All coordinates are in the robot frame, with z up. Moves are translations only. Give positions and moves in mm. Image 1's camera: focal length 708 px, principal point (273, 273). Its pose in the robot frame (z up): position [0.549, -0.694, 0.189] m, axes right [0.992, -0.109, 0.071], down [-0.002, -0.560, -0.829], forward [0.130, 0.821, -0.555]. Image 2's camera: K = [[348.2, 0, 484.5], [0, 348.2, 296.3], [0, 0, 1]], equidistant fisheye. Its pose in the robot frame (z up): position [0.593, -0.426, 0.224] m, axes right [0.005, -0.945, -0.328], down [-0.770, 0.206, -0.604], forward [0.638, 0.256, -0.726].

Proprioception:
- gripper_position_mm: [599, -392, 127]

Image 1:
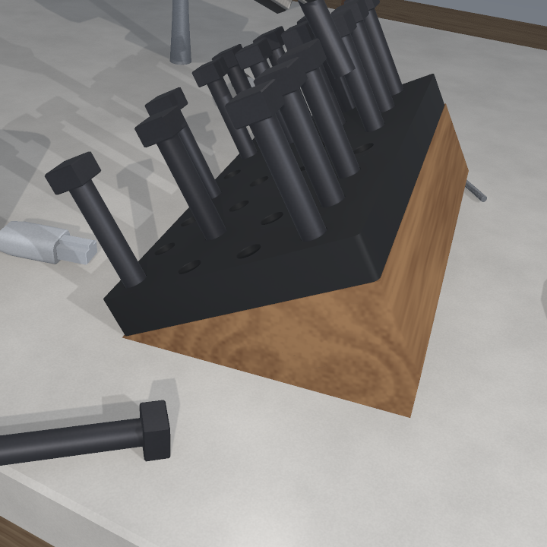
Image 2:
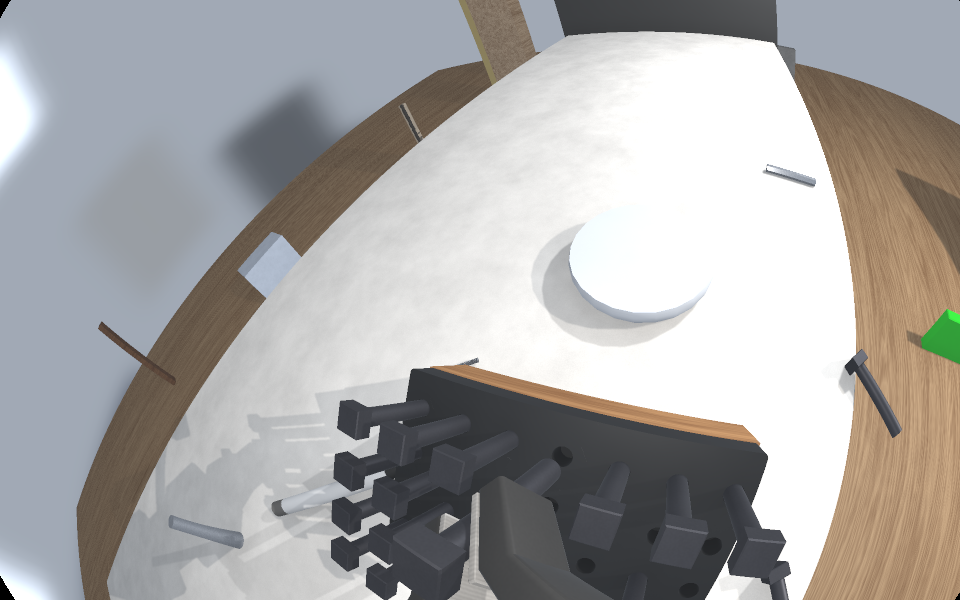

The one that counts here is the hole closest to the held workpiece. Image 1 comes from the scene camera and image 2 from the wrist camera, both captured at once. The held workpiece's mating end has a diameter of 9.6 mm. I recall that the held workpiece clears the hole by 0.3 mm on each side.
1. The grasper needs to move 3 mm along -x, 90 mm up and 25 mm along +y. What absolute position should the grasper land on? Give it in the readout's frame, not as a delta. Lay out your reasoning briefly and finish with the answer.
Now at [599, -392, 127]
Move by [-3, 25, 90]
x: 599 - 3 = 596
y: -392 + 25 = -367
z: 127 + 90 = 217
Answer: [596, -367, 217]
